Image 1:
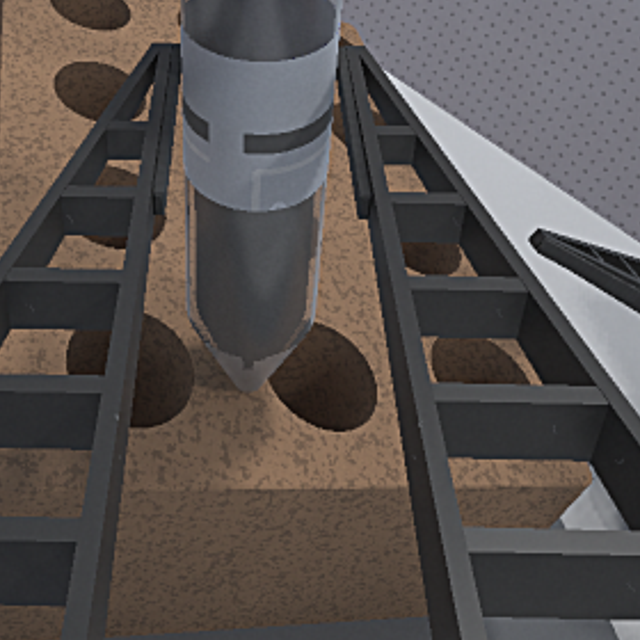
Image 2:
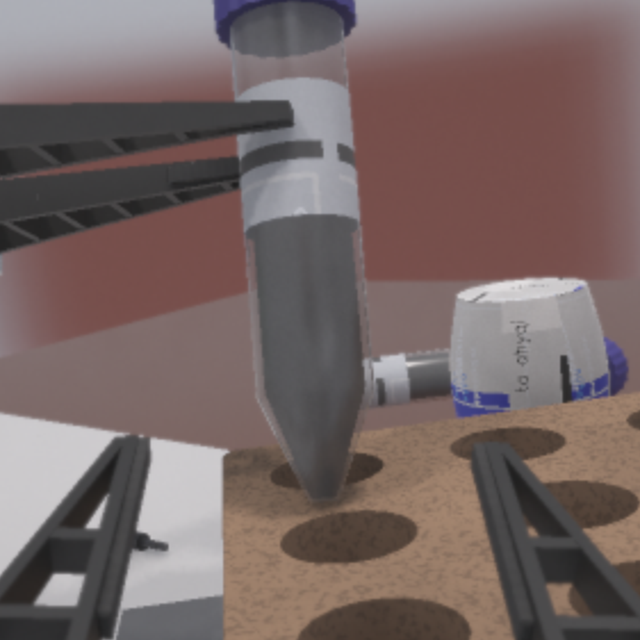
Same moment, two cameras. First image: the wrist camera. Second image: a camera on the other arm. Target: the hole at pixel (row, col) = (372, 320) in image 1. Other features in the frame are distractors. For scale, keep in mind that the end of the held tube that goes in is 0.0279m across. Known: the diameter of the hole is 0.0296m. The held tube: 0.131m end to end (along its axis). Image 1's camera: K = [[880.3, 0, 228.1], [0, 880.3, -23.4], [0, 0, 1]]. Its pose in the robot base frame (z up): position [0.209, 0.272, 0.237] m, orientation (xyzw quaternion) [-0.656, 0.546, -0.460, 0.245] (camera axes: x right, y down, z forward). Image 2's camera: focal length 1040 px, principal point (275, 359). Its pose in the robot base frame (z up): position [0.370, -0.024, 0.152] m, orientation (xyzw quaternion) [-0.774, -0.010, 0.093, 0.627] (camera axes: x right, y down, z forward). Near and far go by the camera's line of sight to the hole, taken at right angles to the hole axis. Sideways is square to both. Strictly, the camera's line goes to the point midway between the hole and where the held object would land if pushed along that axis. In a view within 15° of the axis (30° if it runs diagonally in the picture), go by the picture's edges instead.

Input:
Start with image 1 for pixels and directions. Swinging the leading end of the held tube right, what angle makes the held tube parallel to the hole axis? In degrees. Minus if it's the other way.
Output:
-17
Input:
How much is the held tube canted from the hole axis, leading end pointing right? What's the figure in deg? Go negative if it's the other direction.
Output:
17
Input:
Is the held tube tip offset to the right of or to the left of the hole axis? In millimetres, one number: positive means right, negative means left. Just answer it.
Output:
-13.3
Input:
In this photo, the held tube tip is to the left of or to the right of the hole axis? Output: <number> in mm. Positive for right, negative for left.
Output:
-13.3
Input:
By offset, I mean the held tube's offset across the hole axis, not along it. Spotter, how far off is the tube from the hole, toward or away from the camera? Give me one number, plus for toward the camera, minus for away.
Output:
+15.4 mm
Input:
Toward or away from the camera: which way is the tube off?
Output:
Toward the camera
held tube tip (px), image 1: (248, 378)
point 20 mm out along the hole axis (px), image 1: (353, 319)
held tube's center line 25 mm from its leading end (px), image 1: (251, 302)
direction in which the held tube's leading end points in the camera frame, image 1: [-0.01, 0.87, 0.48]
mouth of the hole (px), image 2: (348, 535)
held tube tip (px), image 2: (324, 501)
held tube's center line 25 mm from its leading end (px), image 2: (315, 394)
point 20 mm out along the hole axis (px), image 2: (337, 446)
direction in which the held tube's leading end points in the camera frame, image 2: [0.08, 0.99, -0.13]
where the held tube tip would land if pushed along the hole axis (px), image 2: (324, 506)
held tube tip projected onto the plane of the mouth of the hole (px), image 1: (246, 382)
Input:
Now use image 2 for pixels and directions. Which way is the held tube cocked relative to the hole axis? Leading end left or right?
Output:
left
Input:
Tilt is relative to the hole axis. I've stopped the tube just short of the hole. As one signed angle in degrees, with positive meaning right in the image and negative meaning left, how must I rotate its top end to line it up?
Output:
-3°
